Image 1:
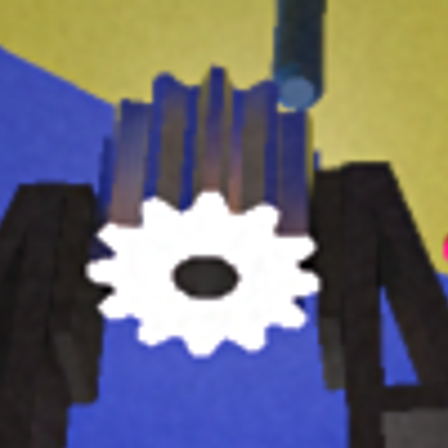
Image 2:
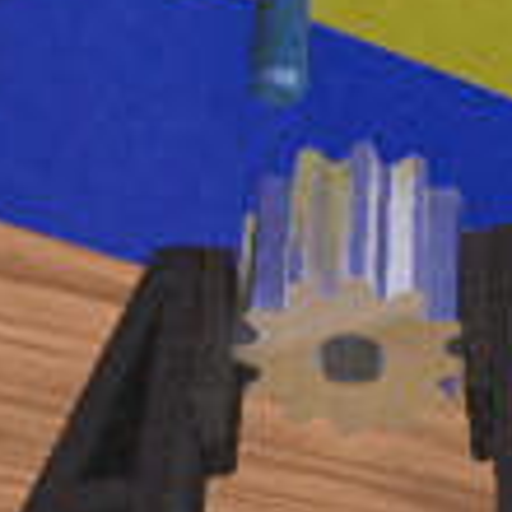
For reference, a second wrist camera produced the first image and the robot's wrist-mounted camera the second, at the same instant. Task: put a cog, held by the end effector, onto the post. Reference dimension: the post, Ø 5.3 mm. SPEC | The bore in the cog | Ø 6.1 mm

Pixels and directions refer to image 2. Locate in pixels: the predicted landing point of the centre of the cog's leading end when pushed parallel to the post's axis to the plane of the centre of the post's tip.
(359, 107)
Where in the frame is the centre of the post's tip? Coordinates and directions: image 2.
(276, 95)
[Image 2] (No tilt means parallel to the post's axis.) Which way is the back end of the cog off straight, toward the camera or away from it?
Toward the camera, by 11°.
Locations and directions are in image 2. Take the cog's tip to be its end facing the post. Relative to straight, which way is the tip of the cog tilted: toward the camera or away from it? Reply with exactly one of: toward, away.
away
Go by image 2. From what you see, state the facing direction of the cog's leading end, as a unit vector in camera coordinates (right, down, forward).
[0.00, -0.74, 0.67]
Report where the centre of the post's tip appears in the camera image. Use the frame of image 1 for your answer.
(297, 92)
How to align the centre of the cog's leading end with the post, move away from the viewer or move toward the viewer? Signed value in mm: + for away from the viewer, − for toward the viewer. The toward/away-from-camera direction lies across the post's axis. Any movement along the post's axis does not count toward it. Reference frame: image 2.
-1.2
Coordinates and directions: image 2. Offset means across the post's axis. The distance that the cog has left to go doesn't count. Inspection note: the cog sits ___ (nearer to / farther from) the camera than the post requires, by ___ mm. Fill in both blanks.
Farther from, 1.2 mm
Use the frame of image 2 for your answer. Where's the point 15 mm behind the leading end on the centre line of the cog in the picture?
(351, 352)
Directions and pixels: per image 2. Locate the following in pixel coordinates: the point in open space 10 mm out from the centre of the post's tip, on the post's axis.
(272, 183)
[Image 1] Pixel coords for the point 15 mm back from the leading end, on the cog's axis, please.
(205, 269)
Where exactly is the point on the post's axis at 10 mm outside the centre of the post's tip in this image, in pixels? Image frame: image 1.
(295, 146)
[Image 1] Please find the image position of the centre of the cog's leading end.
(212, 149)
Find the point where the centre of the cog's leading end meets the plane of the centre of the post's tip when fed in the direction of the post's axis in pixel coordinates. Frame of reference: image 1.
(220, 75)
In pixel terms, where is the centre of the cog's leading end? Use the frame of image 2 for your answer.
(357, 227)
